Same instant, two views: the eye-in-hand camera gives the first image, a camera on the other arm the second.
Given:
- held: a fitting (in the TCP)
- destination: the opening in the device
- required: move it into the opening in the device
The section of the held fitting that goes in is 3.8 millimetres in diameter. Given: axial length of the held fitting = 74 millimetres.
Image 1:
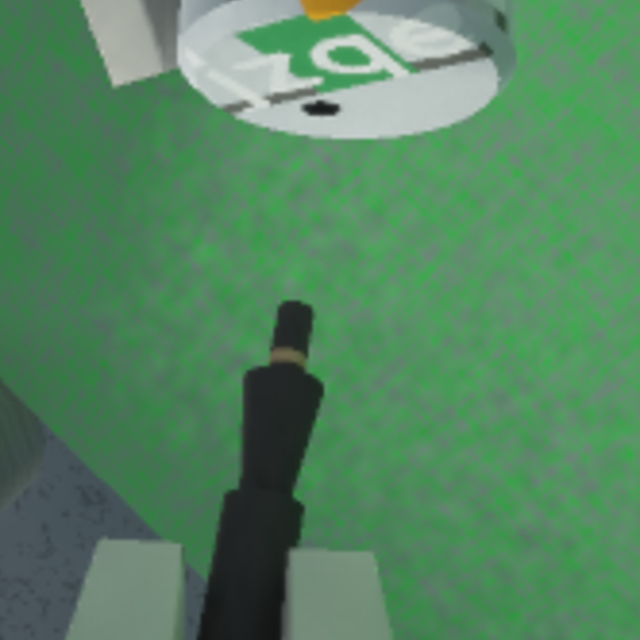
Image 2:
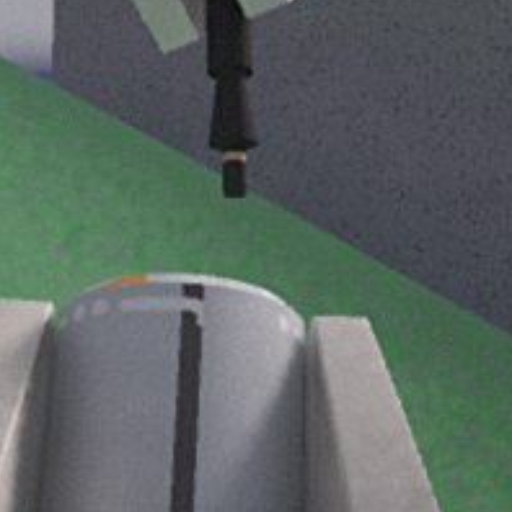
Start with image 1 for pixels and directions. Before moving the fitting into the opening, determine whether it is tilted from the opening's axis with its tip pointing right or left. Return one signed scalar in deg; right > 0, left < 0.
6
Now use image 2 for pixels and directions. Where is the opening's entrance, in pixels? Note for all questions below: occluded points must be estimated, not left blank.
[220, 328]
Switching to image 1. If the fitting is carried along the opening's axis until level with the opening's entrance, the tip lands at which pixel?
[302, 108]
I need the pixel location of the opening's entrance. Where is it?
[321, 108]
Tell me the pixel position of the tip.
[296, 309]
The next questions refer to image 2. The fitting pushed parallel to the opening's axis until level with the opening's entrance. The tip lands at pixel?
[232, 326]
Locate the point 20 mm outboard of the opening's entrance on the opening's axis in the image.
[223, 212]
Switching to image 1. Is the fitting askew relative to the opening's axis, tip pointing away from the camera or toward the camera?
away
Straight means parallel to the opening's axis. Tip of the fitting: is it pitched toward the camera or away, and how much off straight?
Away, 16°
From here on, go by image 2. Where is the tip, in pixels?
[234, 196]
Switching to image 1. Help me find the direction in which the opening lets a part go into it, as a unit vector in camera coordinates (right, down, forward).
[0.06, -0.98, 0.18]
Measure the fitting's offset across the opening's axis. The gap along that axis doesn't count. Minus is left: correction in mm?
2 mm
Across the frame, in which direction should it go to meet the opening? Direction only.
right
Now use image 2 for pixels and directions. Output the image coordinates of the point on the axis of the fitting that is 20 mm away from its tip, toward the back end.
[230, 81]
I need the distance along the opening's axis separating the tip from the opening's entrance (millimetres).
23 mm
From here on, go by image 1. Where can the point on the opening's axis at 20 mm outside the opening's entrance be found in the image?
[316, 286]
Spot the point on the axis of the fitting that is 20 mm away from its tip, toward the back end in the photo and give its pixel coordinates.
[266, 490]
